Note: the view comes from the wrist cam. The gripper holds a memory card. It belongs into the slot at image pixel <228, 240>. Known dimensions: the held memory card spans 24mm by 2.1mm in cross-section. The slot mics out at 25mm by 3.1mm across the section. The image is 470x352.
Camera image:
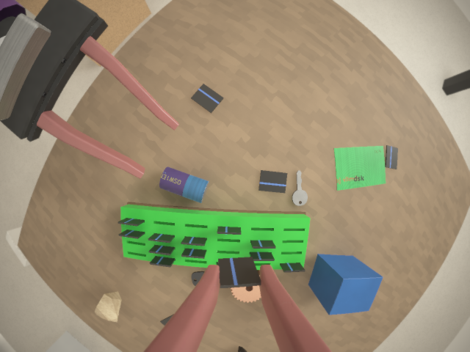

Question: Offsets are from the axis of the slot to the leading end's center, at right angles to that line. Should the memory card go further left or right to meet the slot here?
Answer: left
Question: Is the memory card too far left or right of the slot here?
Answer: right
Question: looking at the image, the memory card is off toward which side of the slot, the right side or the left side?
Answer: the right side
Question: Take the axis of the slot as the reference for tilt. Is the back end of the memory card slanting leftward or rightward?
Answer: It slants rightward.
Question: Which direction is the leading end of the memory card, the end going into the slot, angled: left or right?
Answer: left
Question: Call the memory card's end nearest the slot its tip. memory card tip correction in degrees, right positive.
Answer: 5
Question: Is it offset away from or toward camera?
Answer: Toward
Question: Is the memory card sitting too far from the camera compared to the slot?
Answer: No
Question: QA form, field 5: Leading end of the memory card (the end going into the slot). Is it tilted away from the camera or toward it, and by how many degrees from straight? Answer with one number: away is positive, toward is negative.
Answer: -6°
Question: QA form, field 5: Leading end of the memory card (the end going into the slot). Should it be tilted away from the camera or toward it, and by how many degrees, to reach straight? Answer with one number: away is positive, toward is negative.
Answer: 6°
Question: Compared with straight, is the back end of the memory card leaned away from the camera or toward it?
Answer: Away from the camera
